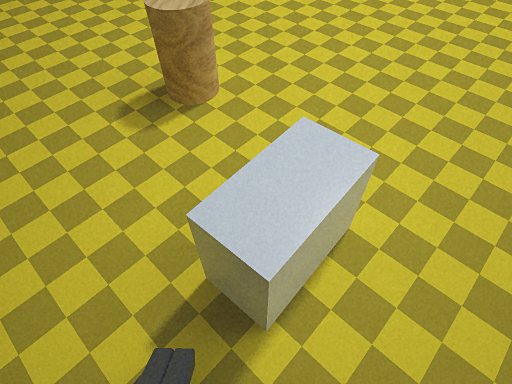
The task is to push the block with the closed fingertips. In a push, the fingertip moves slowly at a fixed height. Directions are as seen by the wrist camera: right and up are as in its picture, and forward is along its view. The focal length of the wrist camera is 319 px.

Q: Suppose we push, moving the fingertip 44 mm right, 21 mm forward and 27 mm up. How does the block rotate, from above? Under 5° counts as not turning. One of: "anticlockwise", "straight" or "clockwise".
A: anticlockwise

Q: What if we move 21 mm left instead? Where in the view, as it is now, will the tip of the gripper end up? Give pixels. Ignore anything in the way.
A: (120, 356)

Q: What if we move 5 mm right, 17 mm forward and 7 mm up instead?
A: (195, 322)

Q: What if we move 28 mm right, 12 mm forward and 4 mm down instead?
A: (246, 351)

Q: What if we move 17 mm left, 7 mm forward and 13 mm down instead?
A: (137, 378)
